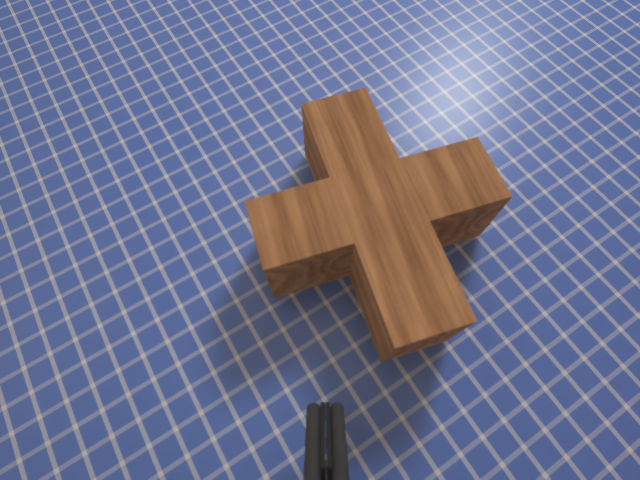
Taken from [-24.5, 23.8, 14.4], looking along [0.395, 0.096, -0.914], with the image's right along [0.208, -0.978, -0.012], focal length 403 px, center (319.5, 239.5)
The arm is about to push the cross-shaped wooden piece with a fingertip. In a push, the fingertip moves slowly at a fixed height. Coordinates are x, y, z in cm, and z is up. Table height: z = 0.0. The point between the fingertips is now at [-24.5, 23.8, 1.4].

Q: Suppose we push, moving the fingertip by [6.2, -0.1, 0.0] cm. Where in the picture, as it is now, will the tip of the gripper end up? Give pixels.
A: [363, 234]

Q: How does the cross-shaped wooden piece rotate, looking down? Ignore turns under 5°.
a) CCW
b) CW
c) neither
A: c

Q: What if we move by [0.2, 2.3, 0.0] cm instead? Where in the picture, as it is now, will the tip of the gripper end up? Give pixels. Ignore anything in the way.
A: [252, 396]

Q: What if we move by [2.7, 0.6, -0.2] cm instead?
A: [325, 327]

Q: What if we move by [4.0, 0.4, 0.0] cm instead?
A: [338, 291]

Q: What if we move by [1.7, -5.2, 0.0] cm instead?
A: [509, 400]
